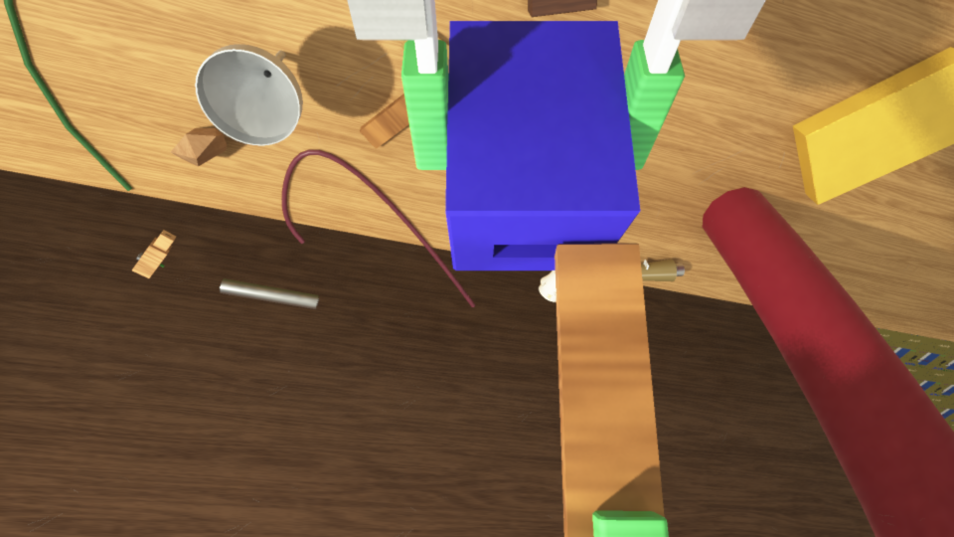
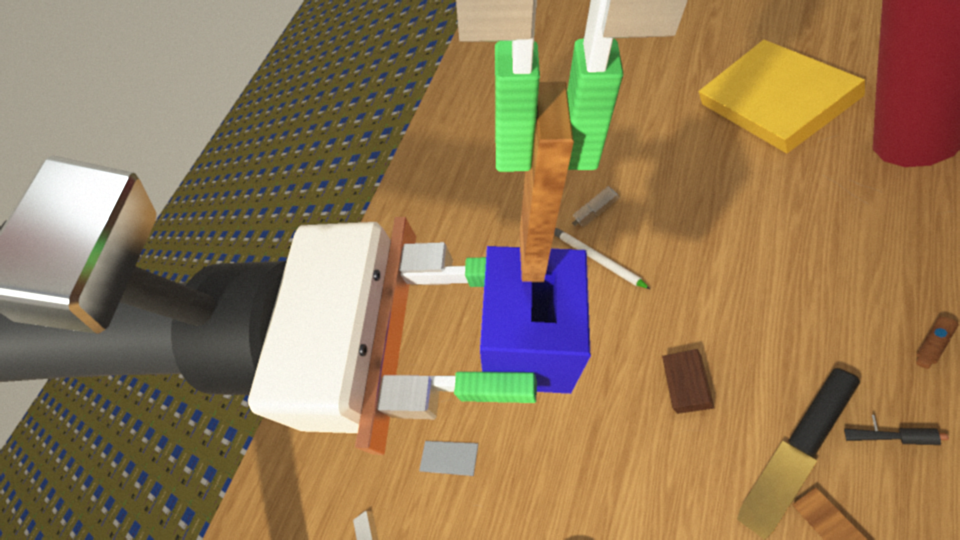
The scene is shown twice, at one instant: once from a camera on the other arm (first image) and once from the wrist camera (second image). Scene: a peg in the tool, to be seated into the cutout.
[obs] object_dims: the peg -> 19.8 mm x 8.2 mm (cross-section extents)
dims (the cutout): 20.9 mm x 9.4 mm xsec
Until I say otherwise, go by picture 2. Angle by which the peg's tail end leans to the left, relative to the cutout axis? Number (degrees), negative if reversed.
-1
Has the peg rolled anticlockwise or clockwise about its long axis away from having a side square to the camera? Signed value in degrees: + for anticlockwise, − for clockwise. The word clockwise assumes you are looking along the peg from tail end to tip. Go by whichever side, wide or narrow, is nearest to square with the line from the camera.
+11
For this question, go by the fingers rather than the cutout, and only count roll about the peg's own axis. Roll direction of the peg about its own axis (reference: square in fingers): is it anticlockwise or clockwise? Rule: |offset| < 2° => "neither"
neither
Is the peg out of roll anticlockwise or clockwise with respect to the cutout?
anticlockwise
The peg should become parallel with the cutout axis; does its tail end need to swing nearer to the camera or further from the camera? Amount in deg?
further, 1°
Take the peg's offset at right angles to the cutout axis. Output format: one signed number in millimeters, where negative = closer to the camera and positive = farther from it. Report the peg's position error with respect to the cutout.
14.4
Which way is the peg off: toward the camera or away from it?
Away from the camera, 14.4 mm.
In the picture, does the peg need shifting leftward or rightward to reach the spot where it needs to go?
It needs shifting rightward.
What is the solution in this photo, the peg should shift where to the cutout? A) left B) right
B
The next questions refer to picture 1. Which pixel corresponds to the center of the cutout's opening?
x=533, y=251
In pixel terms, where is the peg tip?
x=595, y=248
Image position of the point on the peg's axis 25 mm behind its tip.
x=601, y=347
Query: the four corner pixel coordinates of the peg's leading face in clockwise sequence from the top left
x=558, y=243, x=636, y=242, x=629, y=253, x=556, y=253
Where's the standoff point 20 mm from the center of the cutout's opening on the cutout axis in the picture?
x=536, y=326
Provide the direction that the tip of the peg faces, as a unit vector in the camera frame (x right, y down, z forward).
[0.02, -0.95, 0.32]
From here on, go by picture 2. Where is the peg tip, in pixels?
x=531, y=258
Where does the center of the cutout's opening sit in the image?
x=544, y=296
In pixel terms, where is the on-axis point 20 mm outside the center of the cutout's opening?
x=548, y=271
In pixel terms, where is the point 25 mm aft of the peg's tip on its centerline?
x=536, y=224
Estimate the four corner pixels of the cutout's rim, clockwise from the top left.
x=531, y=271, x=556, y=272, x=557, y=323, x=530, y=322
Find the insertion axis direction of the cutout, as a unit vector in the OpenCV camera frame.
[0.03, 0.47, 0.88]
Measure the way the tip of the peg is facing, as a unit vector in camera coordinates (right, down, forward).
[0.02, 0.45, 0.89]
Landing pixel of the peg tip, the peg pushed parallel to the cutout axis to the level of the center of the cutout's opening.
x=531, y=260
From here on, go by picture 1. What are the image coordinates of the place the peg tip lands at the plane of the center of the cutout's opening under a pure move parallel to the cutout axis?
x=594, y=244
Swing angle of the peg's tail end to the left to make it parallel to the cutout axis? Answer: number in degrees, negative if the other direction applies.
-1
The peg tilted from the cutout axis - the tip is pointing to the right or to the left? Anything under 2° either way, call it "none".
none
